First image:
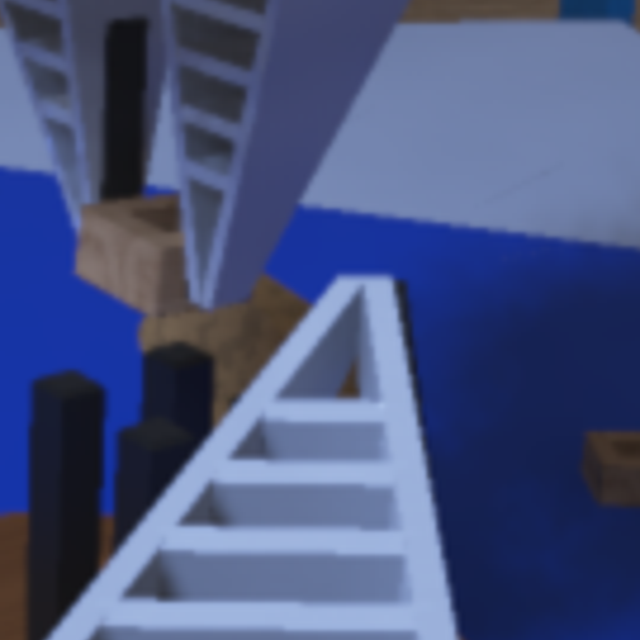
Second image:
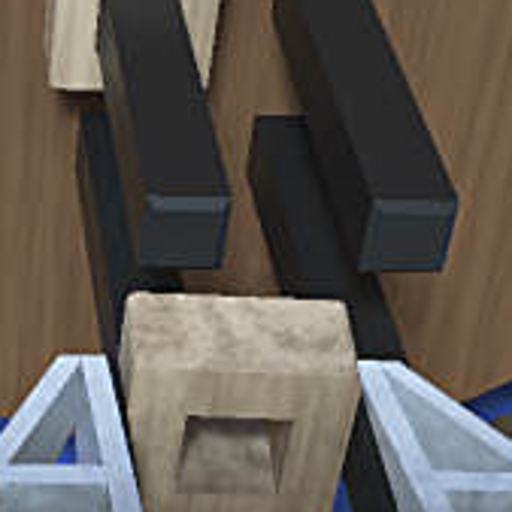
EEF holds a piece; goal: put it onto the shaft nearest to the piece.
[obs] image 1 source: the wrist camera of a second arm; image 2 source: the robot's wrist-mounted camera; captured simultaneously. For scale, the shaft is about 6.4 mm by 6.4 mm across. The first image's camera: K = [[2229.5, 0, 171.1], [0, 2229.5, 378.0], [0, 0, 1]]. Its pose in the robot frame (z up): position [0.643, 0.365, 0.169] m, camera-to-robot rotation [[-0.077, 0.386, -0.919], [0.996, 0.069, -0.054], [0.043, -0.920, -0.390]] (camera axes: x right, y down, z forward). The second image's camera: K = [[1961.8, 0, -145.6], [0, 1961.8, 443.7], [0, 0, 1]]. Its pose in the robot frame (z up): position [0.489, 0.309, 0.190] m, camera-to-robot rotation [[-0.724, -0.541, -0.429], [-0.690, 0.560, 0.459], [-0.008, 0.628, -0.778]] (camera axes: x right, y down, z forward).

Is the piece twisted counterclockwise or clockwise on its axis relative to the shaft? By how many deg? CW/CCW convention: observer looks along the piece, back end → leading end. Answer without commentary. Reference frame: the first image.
0°
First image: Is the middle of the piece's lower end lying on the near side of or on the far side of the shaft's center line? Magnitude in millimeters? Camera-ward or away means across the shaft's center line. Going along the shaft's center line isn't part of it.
far side, 0.6 mm
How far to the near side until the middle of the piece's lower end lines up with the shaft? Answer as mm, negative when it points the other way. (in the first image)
0.6
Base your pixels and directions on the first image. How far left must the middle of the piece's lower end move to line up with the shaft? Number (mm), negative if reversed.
0.0
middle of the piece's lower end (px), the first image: (162, 288)
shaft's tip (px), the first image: (156, 429)
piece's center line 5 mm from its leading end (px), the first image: (168, 245)
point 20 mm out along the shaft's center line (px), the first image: (164, 260)
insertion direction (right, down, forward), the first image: [-0.04, 0.92, 0.39]
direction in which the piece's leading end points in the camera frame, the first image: [-0.12, 0.92, 0.38]
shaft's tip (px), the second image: (185, 238)
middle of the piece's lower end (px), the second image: (221, 377)
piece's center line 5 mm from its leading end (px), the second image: (228, 426)
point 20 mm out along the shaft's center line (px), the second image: (222, 403)
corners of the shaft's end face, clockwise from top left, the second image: (156, 209), (223, 210), (214, 266), (148, 265)
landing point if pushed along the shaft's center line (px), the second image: (191, 243)
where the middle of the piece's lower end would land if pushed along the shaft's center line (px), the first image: (156, 426)
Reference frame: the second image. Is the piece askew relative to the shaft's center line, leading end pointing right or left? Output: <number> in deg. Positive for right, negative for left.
3
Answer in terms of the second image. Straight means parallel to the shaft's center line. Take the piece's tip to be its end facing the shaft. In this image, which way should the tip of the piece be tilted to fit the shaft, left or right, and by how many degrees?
Left, 3 degrees
